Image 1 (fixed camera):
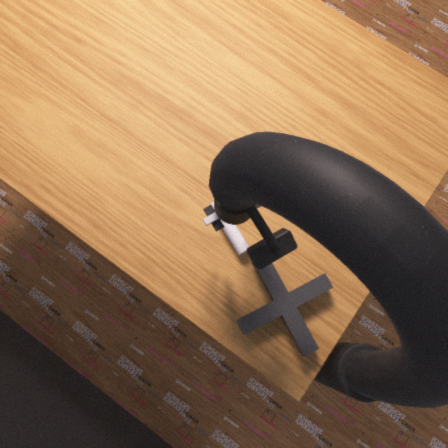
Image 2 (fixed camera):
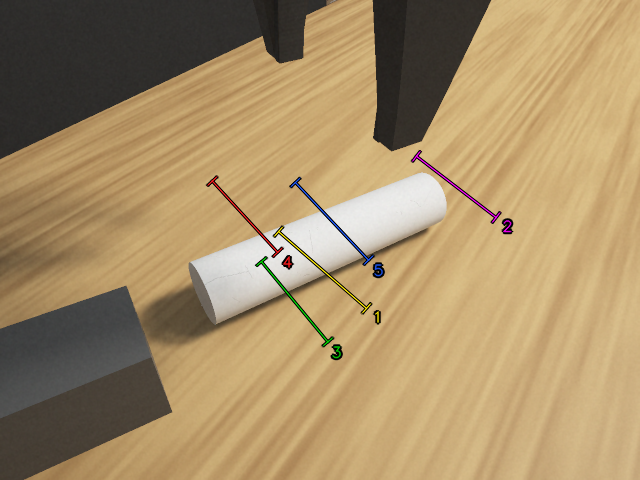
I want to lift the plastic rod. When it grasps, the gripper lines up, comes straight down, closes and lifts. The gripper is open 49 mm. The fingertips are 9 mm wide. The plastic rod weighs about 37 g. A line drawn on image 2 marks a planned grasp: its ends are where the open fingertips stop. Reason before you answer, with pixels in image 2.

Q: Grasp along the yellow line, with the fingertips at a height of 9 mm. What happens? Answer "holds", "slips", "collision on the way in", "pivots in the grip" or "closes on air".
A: Open fingertips: (278, 231) and (366, 308)
Way in: clear.
The fingers overlap it by 14 mm from their tips.
Width at the pads: 23 mm
Once gripped, the pads press on it head-on.
Weight: about 37 g
Center of mass: (327, 240), 10 mm horizontally from the middle of where it's gripped
The pads can hold that.
Answer: holds
